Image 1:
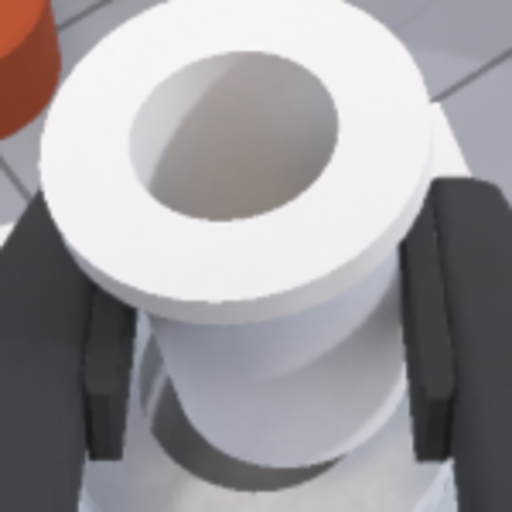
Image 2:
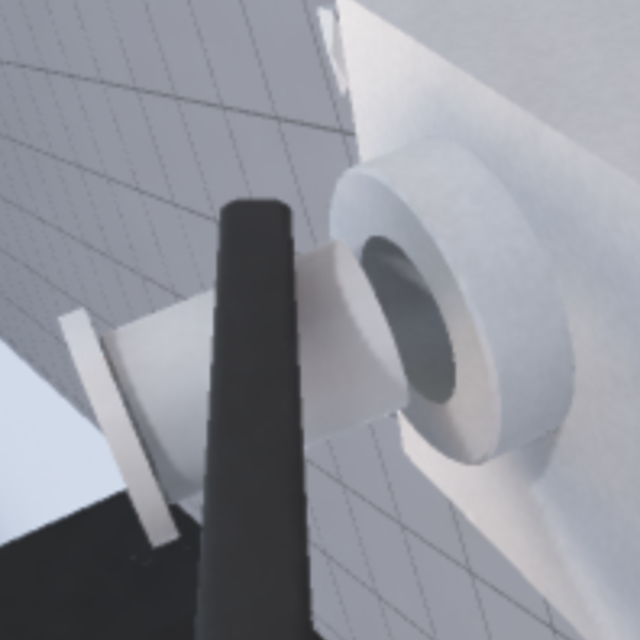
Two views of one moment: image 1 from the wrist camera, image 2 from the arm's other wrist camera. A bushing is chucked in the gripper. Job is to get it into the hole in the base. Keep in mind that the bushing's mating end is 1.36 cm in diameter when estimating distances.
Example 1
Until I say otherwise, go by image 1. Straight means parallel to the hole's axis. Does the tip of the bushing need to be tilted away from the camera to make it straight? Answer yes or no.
yes
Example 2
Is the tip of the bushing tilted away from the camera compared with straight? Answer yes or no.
no
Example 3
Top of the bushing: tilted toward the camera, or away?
Away
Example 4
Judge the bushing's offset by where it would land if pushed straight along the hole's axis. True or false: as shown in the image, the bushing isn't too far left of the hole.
True
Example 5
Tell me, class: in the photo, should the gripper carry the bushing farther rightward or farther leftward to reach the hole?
It should carry it farther leftward.
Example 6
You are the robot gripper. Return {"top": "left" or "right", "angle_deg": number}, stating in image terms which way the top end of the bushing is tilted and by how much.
{"top": "left", "angle_deg": 8}
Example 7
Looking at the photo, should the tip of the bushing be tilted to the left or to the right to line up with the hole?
To the left.
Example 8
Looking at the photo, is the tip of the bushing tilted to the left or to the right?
To the right.
